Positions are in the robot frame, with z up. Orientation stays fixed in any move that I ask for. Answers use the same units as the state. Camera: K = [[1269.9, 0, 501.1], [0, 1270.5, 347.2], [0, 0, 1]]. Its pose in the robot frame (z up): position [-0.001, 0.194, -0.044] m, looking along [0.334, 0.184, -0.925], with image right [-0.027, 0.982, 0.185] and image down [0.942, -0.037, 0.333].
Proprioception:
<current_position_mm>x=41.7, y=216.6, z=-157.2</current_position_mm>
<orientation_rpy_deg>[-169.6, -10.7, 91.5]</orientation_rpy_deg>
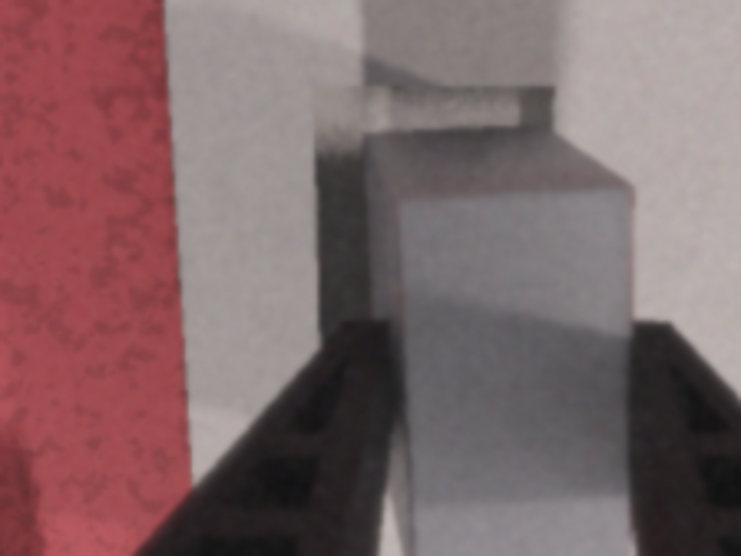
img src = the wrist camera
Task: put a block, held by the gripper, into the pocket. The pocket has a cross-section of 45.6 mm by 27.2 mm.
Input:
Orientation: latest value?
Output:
[-169.6, -10.7, 91.5]

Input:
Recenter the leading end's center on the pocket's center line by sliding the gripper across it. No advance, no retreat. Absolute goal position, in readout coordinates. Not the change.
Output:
x=40.5, y=213.7, z=-157.2
